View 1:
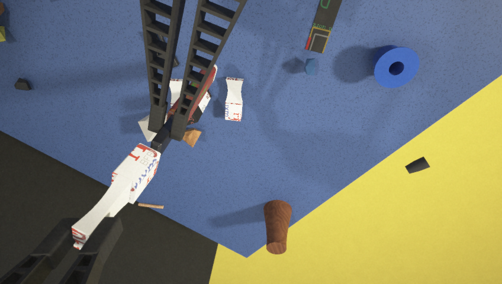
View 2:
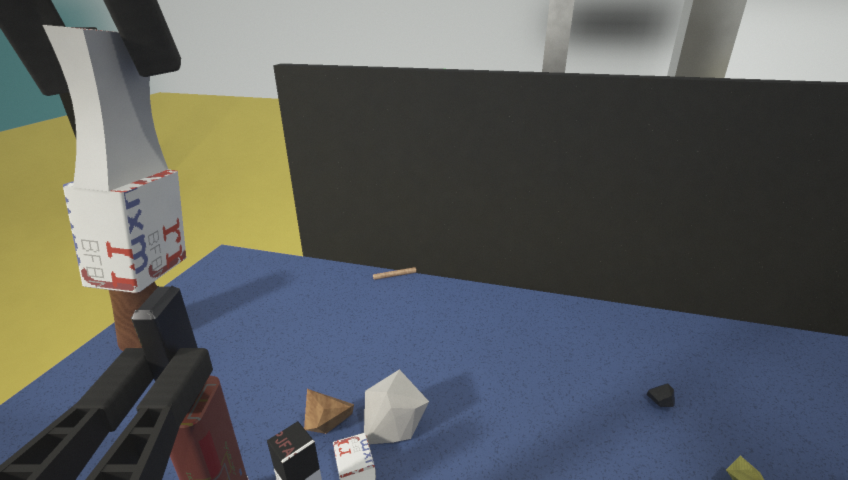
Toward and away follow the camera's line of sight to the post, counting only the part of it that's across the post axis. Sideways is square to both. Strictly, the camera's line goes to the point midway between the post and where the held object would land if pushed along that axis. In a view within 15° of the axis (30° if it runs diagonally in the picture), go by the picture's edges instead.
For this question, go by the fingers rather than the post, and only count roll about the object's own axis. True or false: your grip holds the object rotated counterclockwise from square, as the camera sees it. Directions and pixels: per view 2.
False
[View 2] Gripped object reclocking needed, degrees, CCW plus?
+23°
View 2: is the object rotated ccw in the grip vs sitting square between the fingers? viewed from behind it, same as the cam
no
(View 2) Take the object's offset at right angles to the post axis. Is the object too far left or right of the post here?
left
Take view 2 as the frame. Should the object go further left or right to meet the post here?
right
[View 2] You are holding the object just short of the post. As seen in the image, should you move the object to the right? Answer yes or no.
Yes
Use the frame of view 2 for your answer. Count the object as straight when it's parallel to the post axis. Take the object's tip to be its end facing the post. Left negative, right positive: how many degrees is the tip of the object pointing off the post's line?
-9°
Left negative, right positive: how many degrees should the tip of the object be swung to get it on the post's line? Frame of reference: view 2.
9°
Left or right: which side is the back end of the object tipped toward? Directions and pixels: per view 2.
Right
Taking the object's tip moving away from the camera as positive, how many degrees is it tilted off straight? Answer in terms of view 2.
-2°
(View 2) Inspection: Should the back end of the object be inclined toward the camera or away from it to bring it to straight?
The back end should be inclined 2° toward the camera.
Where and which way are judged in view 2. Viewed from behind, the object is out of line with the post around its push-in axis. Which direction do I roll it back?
Counterclockwise
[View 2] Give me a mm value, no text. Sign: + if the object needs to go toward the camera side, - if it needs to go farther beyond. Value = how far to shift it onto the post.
-2.0
